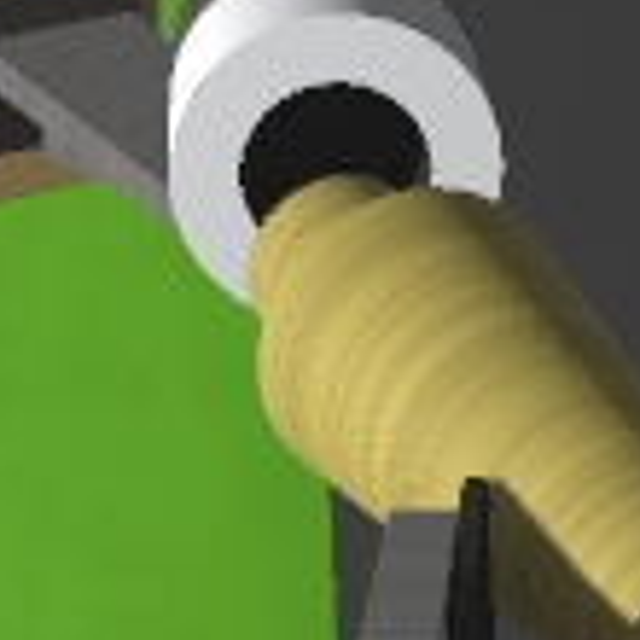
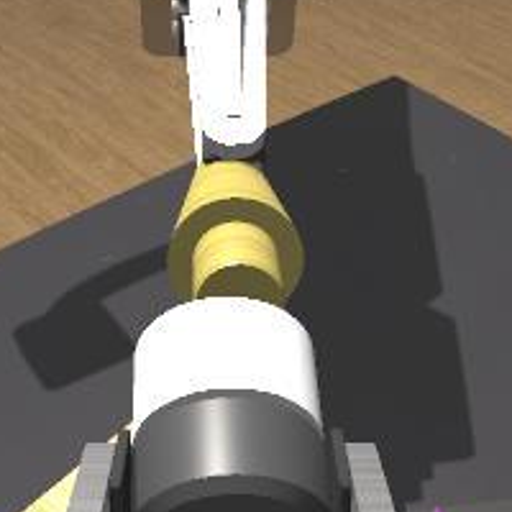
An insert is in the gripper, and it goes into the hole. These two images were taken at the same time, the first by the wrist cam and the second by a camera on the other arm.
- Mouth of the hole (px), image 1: [335, 173]
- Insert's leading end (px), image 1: [333, 260]
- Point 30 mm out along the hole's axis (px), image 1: [356, 312]
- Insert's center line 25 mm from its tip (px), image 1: [448, 377]
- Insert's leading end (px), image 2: [239, 303]
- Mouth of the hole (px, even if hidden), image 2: [224, 361]
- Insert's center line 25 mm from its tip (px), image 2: [234, 245]
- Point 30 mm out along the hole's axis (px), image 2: [219, 242]
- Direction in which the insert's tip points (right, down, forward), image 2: [0.04, 0.54, -0.84]
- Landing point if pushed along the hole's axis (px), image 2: [242, 356]
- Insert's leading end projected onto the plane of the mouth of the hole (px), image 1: [326, 206]
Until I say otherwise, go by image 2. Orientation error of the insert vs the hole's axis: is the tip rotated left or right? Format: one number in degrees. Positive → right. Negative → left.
1
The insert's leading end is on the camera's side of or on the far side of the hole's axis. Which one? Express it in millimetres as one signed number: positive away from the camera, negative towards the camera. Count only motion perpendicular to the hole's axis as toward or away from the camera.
-0.9
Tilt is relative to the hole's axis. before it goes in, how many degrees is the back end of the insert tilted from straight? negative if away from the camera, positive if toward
-18°
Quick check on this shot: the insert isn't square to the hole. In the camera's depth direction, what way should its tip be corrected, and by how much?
Away from the camera, 18°
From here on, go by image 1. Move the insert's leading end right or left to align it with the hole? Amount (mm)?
Right, 1.3 mm
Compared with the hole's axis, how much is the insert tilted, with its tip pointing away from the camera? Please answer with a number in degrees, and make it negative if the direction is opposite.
-2
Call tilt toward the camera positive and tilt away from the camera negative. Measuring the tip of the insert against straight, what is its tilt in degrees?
+2°
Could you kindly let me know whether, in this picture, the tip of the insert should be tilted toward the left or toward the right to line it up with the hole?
The tip should be tilted toward the right.
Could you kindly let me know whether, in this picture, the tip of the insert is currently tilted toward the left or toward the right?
The tip is tilted toward the left.
